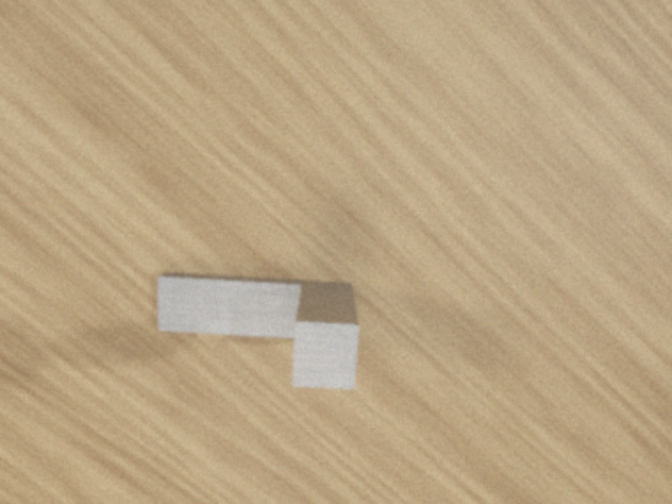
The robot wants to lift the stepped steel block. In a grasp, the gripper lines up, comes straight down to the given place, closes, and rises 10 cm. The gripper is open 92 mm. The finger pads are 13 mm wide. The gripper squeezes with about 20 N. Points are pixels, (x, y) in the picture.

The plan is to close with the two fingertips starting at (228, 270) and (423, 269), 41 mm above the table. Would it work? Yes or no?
No
